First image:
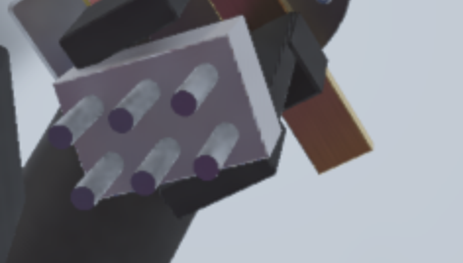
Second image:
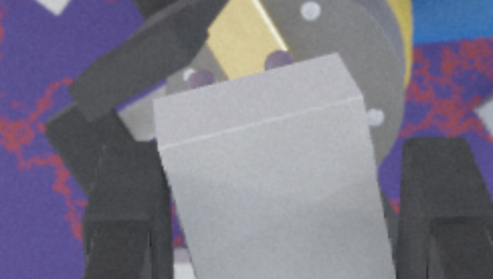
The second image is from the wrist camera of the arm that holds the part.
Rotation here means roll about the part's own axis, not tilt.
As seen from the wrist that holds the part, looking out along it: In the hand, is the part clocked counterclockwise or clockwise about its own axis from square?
counterclockwise
